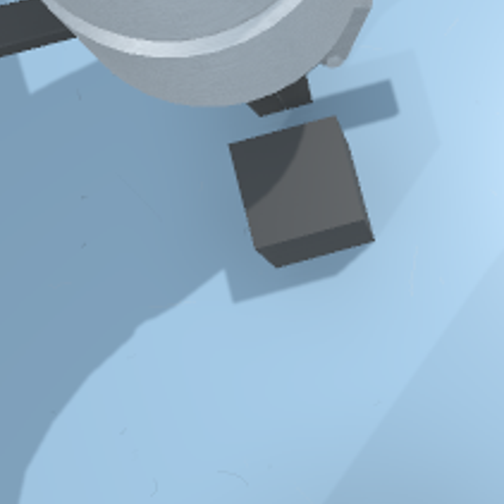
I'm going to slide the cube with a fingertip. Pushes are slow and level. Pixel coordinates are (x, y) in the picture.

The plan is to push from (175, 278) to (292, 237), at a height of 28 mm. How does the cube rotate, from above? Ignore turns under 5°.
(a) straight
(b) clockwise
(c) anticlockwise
c
